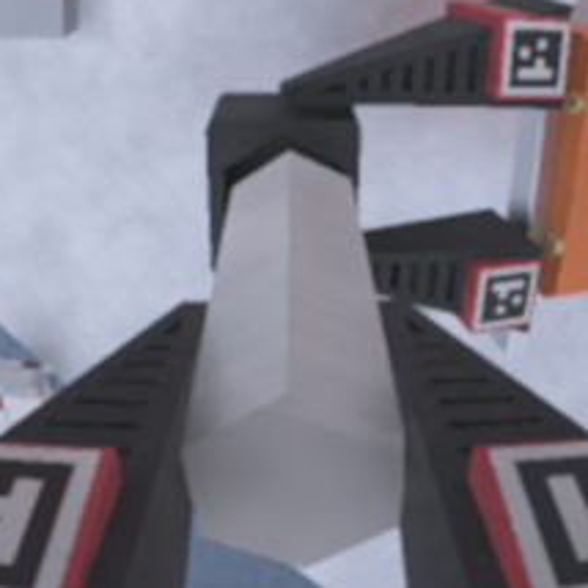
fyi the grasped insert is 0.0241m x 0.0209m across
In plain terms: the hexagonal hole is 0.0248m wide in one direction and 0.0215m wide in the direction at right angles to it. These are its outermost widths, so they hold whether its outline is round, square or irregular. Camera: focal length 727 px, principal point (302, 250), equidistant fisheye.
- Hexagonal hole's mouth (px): (283, 202)
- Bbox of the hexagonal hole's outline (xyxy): [225, 143, 340, 257]
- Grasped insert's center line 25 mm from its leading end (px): (294, 278)
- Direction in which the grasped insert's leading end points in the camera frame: [-0.01, -0.43, 0.90]
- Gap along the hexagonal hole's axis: 6 mm
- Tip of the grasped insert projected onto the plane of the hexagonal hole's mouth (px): (294, 201)

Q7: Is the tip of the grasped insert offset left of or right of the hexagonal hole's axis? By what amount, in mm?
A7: 2 mm right

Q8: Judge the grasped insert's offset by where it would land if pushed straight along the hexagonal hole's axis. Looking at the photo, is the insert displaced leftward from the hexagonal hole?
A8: No

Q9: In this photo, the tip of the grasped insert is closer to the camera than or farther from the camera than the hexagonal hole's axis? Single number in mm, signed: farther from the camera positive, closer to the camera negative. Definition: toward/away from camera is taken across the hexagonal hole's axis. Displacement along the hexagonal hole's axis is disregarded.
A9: 0

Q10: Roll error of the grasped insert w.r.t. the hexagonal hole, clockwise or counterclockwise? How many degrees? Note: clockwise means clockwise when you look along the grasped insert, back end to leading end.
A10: 5° counterclockwise

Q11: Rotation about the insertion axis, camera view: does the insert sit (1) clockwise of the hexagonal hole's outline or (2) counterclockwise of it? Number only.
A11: 2
